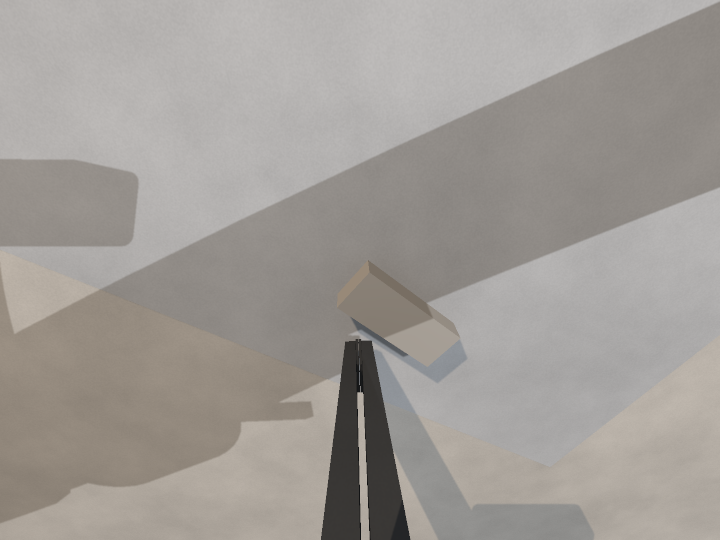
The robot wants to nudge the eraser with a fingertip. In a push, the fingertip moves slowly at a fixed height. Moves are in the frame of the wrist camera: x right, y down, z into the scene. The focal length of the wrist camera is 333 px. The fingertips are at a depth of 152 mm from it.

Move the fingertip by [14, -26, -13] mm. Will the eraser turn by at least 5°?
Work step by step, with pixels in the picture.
The push goes from [358, 353] to [392, 297].
In the picture, it goes mostly up.
The center of mass is at [398, 315].
The push's line passes left of the center of mass.
Pushing up, left of the center of mass, turns it clockwise.
Answer: Yes.
